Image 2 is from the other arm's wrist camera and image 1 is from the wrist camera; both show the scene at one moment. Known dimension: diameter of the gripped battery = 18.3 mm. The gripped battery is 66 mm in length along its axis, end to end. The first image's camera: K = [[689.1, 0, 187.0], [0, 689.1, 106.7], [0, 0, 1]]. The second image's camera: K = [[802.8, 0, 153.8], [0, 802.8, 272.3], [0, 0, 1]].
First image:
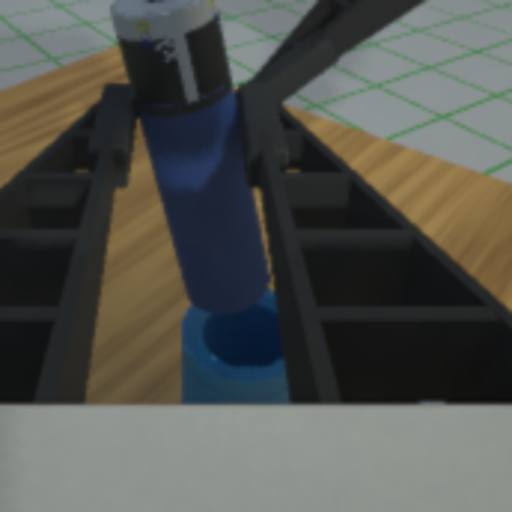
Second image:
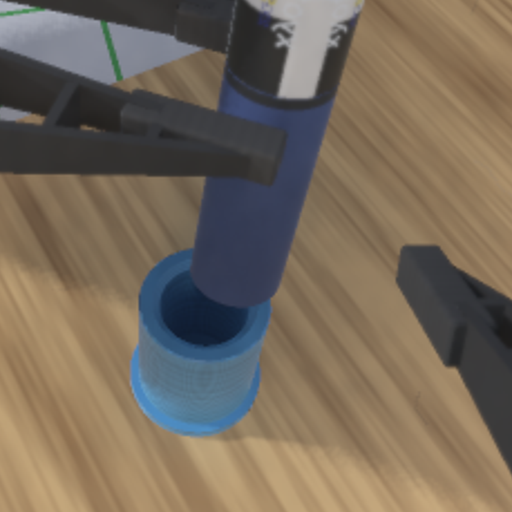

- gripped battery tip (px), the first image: (228, 283)
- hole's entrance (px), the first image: (246, 327)
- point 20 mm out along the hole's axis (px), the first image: (250, 252)
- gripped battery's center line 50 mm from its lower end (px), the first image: (179, 74)
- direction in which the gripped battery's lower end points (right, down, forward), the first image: [0.20, 0.87, 0.45]
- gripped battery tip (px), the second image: (235, 273)
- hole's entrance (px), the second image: (204, 302)
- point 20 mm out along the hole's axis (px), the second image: (212, 249)
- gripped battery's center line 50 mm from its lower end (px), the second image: (285, 56)
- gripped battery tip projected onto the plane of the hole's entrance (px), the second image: (231, 293)
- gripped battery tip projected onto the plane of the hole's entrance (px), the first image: (227, 312)
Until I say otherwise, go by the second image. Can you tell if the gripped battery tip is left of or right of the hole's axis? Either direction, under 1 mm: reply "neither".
right
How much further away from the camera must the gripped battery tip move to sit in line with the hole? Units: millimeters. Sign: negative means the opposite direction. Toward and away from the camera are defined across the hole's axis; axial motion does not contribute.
-3.0
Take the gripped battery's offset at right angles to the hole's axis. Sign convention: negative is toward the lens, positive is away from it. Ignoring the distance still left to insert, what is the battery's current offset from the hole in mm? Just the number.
3.0
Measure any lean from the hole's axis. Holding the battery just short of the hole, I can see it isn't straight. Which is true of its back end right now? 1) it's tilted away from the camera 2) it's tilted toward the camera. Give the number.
1
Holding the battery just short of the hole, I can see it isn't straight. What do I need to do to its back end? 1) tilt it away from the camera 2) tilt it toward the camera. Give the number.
2
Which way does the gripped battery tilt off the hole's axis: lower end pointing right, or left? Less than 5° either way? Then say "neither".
neither
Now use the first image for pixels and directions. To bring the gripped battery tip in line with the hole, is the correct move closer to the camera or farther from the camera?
closer
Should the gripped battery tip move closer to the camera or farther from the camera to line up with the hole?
closer
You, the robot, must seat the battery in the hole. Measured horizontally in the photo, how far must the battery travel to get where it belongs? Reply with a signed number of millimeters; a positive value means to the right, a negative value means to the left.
+4.2 mm
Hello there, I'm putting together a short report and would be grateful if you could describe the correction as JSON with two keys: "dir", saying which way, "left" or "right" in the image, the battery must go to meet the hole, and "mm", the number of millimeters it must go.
{"dir": "right", "mm": 4.2}
